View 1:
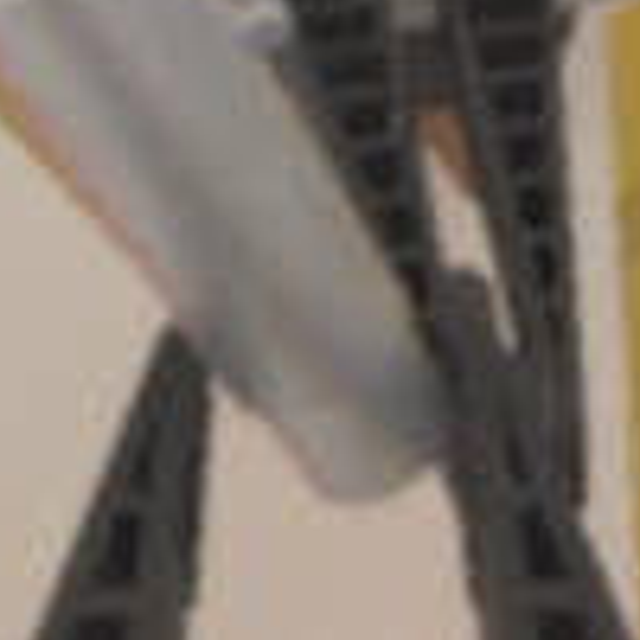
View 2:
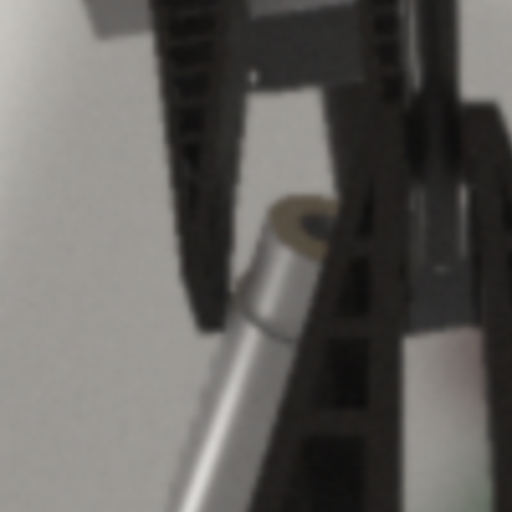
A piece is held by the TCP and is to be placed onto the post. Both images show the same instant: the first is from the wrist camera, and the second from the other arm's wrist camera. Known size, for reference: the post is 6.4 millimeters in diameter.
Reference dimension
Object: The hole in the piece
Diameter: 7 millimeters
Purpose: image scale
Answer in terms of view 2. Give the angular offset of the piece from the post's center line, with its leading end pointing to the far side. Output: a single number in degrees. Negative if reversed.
+1
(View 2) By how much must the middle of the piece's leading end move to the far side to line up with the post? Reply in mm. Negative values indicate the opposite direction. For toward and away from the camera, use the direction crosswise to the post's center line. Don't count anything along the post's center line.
-14
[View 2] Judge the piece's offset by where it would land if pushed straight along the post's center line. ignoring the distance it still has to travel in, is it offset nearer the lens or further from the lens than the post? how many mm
further from the lens, 14 mm
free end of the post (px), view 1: [519, 366]
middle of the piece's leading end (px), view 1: [382, 445]
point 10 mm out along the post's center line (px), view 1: [516, 289]
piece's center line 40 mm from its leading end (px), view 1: [161, 110]
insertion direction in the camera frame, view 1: [0.09, 0.78, 0.62]
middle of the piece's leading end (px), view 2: [323, 227]
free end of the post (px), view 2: [439, 261]
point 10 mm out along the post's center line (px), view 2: [442, 323]
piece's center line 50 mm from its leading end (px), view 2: [231, 486]
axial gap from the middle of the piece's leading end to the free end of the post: 4 mm
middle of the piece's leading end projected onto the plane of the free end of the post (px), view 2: [321, 205]
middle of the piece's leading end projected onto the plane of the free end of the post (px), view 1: [385, 472]
